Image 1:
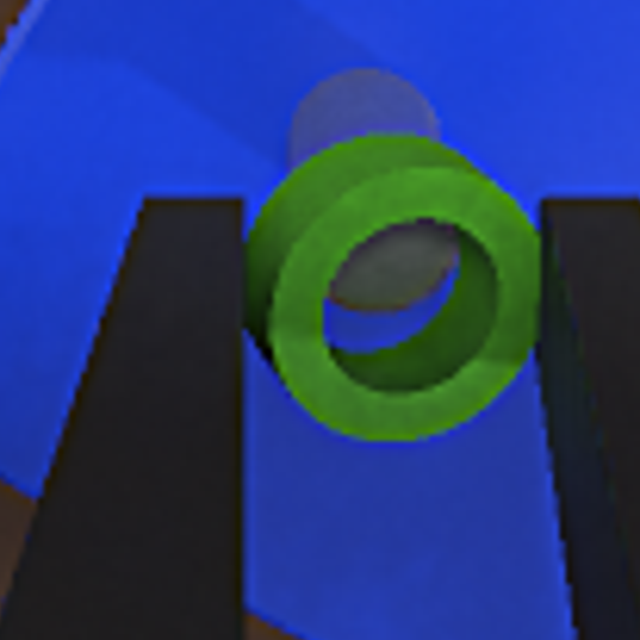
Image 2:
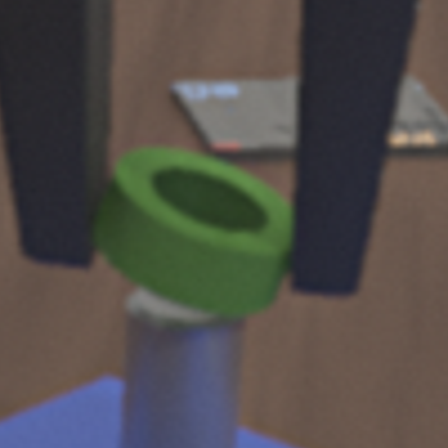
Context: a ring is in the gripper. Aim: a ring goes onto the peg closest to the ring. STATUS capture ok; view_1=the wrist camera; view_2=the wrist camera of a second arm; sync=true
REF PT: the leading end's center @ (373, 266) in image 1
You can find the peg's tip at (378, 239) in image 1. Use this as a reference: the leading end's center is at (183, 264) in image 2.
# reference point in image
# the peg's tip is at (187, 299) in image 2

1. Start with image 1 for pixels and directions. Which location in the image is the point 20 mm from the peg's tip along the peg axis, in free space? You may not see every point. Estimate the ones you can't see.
(395, 359)

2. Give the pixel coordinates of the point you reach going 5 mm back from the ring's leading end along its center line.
(401, 296)

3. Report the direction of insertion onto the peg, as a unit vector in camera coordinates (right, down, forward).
[-0.03, -0.30, 0.95]

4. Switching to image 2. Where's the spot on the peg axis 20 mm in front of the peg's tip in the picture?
(201, 91)

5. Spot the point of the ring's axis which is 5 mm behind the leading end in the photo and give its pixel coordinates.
(203, 217)

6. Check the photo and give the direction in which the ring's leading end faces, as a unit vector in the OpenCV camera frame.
[-0.33, 0.83, 0.46]

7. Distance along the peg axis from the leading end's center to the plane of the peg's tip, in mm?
3.6 mm

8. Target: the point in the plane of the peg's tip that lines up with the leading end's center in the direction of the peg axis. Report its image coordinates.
(181, 301)

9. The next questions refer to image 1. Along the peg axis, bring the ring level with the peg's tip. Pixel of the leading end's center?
(371, 247)

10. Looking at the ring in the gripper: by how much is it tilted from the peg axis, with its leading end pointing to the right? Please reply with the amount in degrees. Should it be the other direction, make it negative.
-16.6

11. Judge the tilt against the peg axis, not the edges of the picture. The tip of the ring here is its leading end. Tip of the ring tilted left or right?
Left
